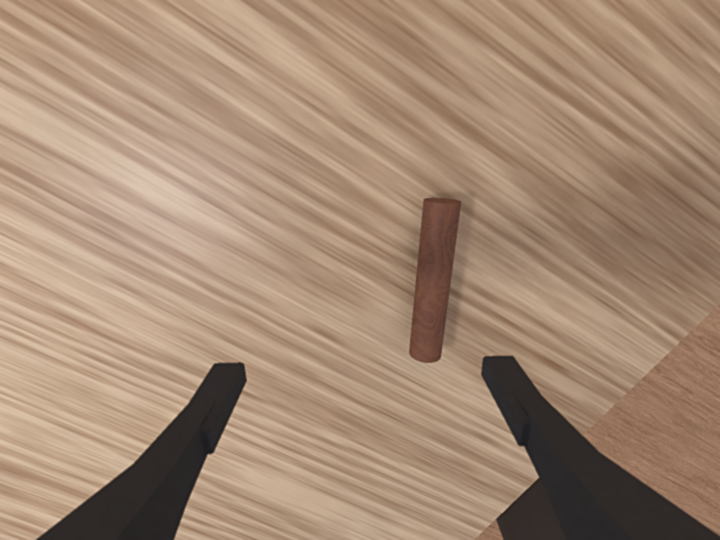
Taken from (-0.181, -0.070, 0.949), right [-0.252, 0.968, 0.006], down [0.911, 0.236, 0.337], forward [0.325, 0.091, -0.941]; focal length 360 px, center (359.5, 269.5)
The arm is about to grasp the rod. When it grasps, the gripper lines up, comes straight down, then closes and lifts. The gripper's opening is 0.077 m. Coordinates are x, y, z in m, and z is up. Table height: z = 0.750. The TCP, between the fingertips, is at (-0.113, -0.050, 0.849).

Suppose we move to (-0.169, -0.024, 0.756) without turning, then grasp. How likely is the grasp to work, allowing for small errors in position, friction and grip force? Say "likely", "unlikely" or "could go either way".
unlikely
